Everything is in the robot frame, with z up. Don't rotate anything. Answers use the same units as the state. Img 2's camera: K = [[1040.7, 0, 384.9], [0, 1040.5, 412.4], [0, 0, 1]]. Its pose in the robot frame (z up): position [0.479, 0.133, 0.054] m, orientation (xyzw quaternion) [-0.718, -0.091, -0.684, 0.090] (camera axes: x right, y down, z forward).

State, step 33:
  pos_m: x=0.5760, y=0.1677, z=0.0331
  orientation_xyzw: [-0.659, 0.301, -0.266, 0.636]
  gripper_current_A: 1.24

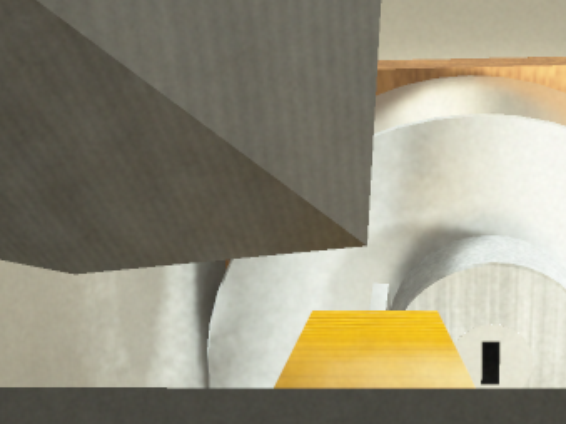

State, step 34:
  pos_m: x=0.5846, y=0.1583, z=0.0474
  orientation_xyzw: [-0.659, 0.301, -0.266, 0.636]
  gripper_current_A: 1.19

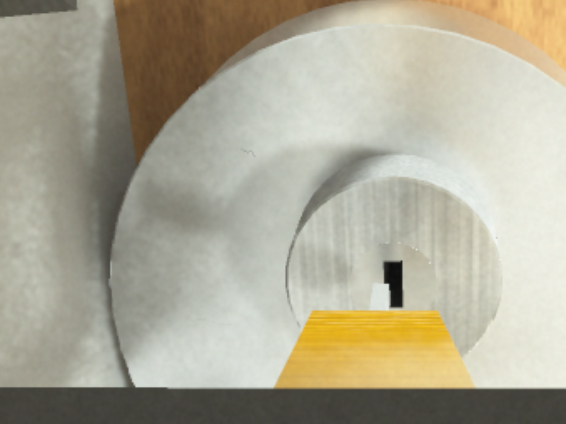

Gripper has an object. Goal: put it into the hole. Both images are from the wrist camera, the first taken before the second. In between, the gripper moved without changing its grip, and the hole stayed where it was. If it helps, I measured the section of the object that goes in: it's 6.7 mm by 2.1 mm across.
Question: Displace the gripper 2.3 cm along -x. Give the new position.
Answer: x=0.5616, y=0.1583, z=0.0474
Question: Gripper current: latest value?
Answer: 1.19 A
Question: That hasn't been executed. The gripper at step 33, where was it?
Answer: x=0.5760, y=0.1677, z=0.0331
